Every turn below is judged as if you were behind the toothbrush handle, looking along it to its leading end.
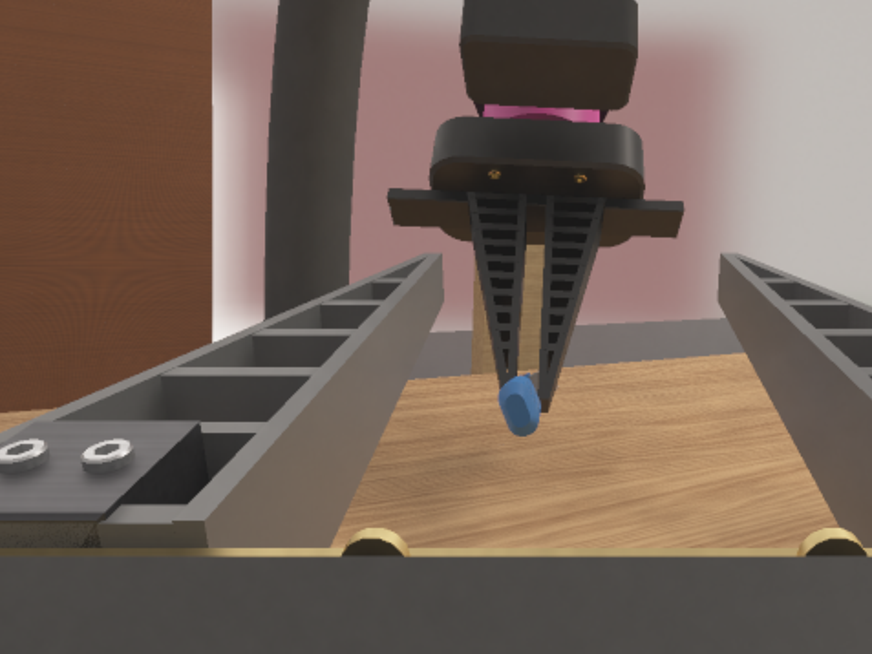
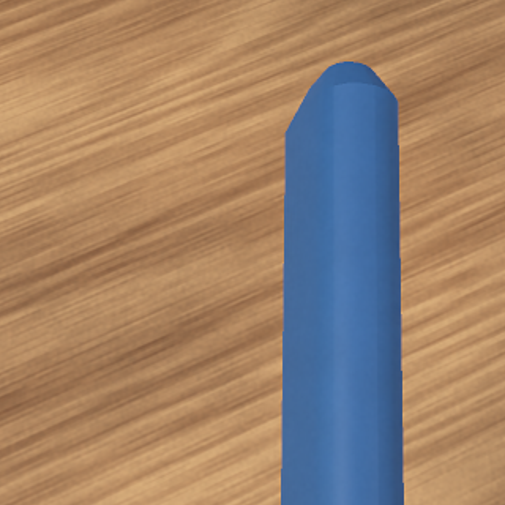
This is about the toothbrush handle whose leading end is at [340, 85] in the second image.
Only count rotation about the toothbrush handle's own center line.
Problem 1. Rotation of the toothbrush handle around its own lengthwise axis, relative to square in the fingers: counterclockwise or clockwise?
Clockwise

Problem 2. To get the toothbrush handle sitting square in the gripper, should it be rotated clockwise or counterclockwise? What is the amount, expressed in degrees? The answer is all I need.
Counterclockwise, 24°
